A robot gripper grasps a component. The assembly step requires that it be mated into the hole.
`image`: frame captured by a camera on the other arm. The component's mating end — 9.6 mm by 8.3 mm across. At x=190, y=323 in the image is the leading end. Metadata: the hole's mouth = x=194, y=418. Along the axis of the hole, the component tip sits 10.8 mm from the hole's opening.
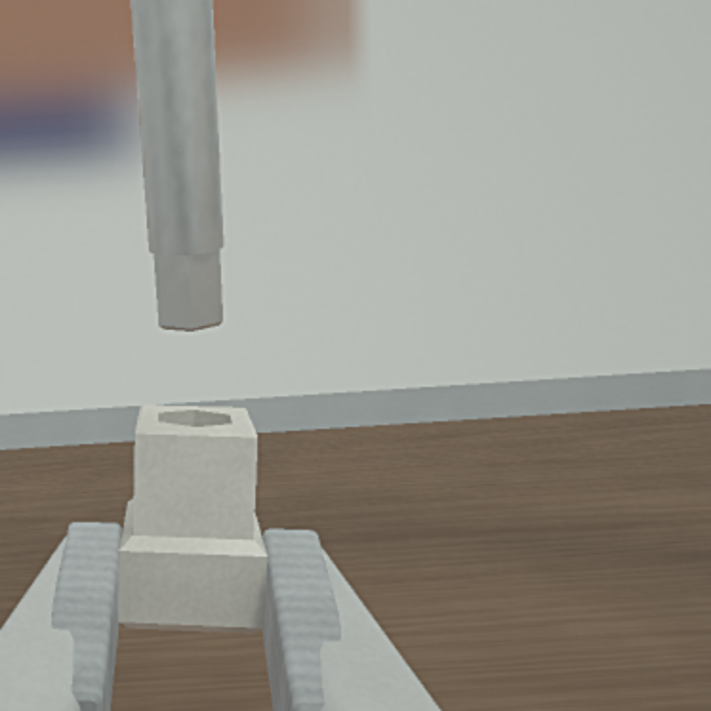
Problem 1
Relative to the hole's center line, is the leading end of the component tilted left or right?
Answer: right

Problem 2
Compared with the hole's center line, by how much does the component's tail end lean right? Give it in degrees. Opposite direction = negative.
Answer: -5

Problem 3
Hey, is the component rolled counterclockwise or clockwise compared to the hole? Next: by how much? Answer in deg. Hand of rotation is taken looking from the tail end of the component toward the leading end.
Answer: 0°

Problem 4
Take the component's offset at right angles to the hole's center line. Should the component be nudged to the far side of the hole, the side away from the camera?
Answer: No

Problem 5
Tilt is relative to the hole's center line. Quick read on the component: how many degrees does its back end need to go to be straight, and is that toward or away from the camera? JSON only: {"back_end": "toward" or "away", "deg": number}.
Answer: {"back_end": "away", "deg": 10}

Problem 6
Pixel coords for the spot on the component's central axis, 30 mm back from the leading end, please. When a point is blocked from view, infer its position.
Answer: x=176, y=85

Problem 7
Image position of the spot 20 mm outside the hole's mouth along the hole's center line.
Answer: x=199, y=254

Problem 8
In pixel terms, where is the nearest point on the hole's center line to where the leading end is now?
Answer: x=197, y=330

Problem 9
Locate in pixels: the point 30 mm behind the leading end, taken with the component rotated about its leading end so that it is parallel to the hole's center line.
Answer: x=197, y=87

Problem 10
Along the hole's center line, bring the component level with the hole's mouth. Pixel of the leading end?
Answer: x=188, y=403
